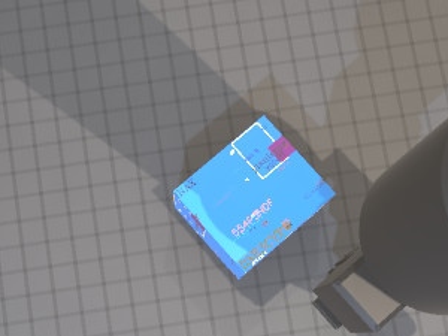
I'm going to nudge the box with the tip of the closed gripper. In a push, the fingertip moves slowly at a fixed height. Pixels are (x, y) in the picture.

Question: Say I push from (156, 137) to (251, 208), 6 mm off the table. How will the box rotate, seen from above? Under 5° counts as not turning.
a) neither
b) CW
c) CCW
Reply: a
